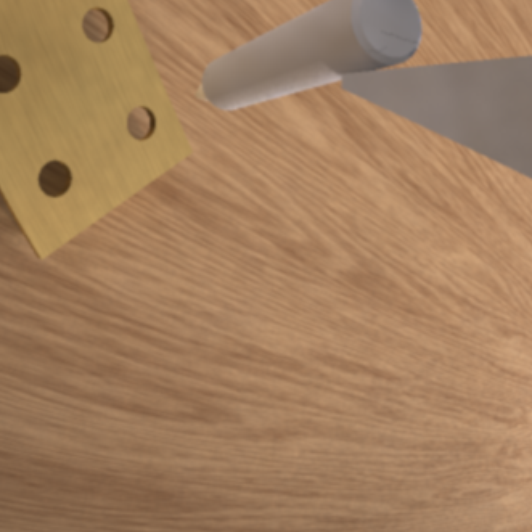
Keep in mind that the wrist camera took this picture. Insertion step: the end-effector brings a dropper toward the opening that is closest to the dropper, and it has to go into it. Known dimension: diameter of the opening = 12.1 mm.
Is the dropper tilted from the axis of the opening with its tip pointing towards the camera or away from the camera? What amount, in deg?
18° away
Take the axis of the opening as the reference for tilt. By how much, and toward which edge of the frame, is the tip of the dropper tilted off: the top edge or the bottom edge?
6° toward the bottom edge
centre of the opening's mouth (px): (141, 123)
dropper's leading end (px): (198, 94)
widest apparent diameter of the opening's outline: 34 px
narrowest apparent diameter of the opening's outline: 29 px
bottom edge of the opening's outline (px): (141, 140)
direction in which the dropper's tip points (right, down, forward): [-0.44, 0.10, 0.89]
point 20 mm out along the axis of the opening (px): (173, 124)
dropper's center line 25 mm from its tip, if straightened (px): (254, 92)
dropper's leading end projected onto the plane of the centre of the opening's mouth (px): (140, 97)
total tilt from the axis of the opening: 19°
